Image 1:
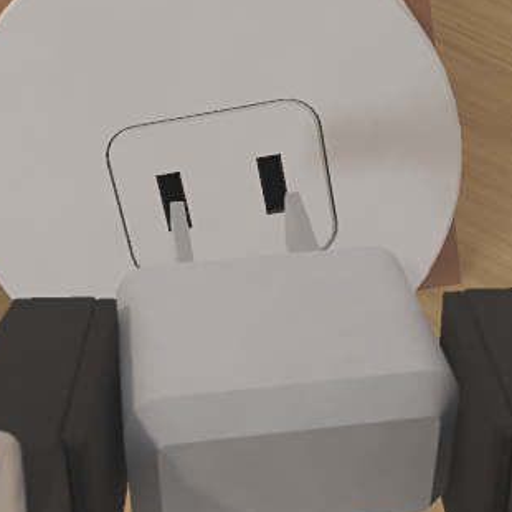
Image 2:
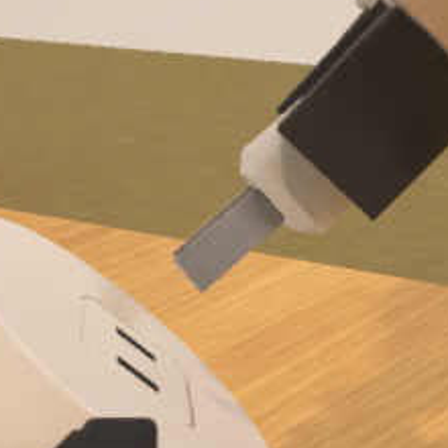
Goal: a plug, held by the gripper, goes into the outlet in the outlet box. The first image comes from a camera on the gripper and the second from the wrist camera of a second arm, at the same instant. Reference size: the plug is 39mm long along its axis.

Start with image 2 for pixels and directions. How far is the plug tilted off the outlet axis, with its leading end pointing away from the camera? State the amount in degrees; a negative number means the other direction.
-8.5
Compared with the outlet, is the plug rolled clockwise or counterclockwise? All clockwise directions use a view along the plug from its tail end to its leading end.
clockwise
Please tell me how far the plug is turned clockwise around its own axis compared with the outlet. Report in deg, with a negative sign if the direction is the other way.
9.5
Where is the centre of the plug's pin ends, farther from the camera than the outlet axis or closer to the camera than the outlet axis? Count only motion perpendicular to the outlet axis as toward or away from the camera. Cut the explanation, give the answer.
farther
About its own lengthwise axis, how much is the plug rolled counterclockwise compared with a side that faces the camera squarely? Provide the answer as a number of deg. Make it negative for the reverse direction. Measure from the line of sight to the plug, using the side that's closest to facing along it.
5.1
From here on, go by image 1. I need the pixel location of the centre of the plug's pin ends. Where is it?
[234, 219]
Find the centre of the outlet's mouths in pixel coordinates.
[223, 193]
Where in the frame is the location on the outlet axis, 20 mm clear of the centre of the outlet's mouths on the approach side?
[220, 265]
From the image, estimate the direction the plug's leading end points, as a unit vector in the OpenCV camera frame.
[-0.14, -0.52, 0.84]
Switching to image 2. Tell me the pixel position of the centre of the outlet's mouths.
[137, 359]
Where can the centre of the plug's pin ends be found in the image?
[185, 273]
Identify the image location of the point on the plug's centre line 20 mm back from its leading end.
[285, 186]
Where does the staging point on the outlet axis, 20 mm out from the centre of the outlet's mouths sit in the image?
[223, 262]
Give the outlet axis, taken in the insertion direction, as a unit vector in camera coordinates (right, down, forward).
[-0.67, 0.73, 0.15]
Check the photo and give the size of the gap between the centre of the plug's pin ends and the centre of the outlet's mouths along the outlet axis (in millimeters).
14.7 mm
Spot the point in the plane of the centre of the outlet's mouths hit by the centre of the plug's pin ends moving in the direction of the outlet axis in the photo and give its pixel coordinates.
[123, 343]
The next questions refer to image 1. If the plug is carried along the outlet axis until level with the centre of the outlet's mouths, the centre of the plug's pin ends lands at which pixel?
[235, 170]
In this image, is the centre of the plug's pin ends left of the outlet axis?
no
